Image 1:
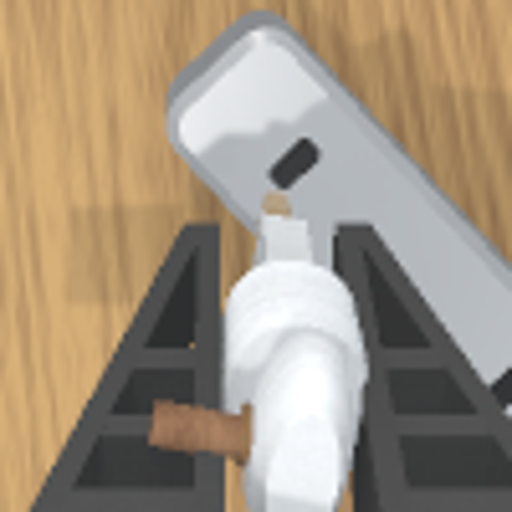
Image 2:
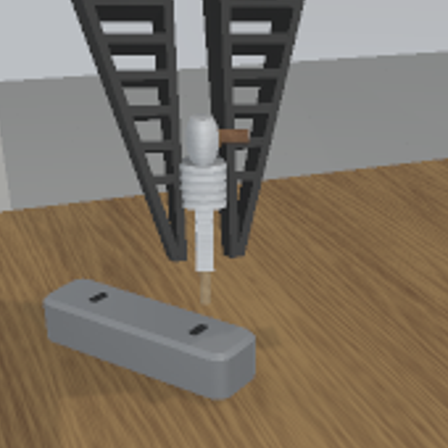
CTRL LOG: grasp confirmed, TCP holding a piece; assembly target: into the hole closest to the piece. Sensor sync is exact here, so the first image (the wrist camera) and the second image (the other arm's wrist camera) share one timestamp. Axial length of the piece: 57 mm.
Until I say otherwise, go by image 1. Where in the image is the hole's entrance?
x=294, y=164

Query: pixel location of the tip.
x=272, y=217

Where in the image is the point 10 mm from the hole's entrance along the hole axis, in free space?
x=301, y=186

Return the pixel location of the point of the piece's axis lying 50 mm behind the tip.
x=298, y=440

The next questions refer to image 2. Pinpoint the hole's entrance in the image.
x=198, y=329

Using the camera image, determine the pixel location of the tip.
x=205, y=300

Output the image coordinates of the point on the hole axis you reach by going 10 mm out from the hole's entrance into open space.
x=197, y=301

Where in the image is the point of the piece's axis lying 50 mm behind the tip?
x=202, y=140

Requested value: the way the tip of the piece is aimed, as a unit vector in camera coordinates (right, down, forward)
[-0.02, 0.90, 0.43]

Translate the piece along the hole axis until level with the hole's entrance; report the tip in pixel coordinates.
x=206, y=321

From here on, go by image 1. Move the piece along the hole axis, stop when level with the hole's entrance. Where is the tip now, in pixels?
x=268, y=199

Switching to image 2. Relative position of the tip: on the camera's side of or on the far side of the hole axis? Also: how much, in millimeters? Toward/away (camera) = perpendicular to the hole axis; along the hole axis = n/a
Far side, 5.2 mm

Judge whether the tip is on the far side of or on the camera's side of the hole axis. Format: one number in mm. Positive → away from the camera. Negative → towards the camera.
5.2

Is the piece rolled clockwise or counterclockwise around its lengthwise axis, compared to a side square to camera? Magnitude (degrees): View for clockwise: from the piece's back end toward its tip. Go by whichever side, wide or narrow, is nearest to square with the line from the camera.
Can't tell exactly from this view: probably between 14 deg clockwise and 40 deg counterclockwise. I'd look again from closer, or from another side.

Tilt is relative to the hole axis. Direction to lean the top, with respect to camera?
Toward the camera.

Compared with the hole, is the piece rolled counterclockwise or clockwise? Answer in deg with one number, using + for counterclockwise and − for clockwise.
37

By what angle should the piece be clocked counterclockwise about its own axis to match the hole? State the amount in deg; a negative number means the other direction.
-37

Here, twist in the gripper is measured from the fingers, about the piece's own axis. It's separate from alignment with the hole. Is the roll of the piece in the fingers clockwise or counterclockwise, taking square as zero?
Clockwise

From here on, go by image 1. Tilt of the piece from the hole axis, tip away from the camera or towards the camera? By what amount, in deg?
Towards, 5 deg

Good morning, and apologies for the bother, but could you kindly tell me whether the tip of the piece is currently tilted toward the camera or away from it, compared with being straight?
Toward
